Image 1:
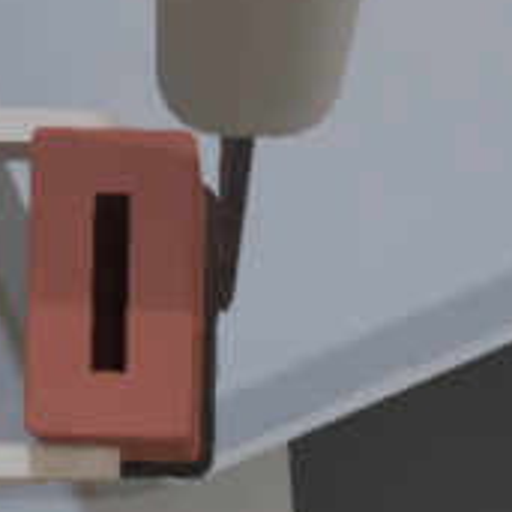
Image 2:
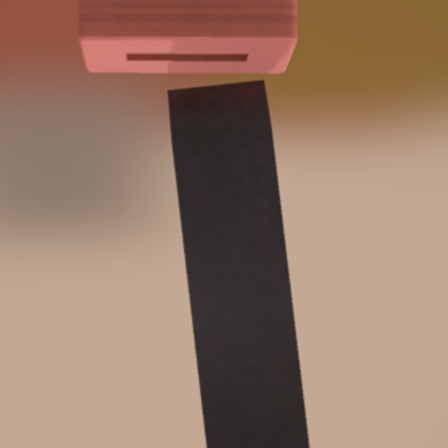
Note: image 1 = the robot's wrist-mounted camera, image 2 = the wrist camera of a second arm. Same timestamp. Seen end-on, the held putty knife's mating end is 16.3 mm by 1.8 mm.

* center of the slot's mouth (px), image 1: [110, 282]
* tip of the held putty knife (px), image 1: [224, 235]
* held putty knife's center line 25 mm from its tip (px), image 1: [231, 168]
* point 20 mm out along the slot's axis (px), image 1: [98, 257]
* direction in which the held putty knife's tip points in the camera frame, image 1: [-0.03, 0.13, 0.99]
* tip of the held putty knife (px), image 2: [215, 85]
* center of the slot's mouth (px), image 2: [186, 57]
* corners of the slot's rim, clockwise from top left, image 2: [125, 53], [248, 54], [246, 61], [126, 60]
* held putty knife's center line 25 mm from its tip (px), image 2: [233, 238]
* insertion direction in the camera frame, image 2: [0.00, -1.00, 0.08]
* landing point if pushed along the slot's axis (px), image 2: [215, 79]
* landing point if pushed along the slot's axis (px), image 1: [224, 236]

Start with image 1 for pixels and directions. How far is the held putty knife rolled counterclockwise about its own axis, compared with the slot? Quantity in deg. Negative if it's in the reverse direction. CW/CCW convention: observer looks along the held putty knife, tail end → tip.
0

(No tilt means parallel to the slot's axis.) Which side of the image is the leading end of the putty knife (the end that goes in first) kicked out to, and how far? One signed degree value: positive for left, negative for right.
2°

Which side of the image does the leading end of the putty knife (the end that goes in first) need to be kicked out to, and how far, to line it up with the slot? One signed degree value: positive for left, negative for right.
-2°

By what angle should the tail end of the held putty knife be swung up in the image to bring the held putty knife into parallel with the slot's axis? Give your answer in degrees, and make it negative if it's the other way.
-6

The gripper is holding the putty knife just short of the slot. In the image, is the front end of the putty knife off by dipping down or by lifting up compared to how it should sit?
down

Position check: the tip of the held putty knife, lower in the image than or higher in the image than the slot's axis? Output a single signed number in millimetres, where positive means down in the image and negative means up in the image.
-4.6

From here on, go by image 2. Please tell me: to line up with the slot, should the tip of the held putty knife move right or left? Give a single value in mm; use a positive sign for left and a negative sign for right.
+4.5

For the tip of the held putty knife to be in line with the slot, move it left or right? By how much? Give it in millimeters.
left, 4.5 mm
